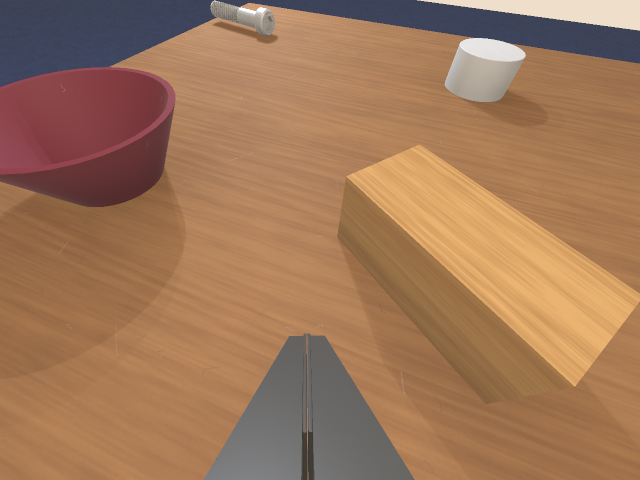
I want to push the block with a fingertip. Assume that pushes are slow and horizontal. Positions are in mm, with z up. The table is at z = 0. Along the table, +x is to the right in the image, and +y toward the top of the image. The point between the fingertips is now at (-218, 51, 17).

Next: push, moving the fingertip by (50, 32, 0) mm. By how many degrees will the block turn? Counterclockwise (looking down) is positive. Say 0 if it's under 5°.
0

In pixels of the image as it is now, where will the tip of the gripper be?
(433, 271)

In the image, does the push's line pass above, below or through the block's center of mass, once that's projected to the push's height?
Through it
